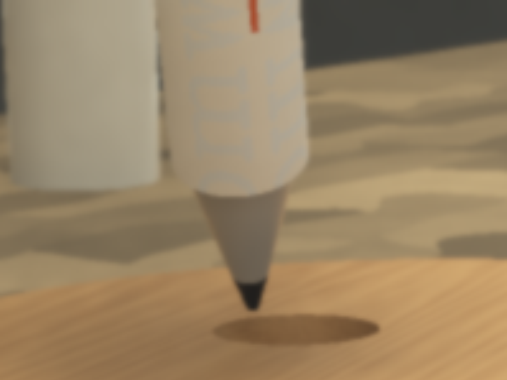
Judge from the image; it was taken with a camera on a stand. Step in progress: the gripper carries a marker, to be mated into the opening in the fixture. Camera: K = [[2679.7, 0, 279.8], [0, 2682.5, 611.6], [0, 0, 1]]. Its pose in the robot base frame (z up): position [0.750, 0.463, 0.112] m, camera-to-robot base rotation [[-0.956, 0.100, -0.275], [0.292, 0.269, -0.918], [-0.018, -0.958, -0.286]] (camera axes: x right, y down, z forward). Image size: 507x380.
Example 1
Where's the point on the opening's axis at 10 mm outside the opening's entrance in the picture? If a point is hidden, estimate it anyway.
x=294, y=247
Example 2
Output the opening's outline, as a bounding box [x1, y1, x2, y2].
[212, 314, 380, 345]
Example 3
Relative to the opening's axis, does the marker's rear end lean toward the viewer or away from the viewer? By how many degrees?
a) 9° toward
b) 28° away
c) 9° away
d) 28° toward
d
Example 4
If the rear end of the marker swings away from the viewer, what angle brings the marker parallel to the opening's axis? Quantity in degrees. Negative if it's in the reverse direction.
28
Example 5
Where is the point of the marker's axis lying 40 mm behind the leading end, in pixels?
x=228, y=23
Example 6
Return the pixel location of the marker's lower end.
x=253, y=307
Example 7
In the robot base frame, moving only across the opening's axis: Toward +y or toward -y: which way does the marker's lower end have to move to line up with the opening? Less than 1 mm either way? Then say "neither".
+y
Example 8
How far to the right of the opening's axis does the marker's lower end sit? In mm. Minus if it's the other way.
-5.2
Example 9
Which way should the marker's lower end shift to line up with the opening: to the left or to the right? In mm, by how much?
right, 5.2 mm
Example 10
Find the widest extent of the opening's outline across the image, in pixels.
168 px
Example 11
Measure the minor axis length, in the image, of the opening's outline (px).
31 px
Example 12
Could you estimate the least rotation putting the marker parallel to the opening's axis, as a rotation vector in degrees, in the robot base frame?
[26, -11, 0]
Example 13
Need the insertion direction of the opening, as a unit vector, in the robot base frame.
[0.00, 0.00, -1.00]
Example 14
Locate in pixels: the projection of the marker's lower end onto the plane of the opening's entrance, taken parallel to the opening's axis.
x=253, y=328
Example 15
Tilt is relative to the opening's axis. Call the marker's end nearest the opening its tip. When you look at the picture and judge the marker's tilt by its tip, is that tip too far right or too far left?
The tip is too far right.
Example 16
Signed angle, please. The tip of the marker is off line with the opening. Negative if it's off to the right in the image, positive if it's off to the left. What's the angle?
-3°
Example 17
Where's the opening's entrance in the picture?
x=296, y=329
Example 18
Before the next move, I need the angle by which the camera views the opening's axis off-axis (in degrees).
79°
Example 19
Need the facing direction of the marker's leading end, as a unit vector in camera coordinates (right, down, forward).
[0.06, 0.71, 0.70]
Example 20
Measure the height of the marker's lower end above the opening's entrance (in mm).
2.6 mm
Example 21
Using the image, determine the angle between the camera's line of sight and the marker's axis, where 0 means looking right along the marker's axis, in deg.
52°
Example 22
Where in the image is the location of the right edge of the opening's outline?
x=380, y=327
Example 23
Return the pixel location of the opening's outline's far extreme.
x=295, y=314
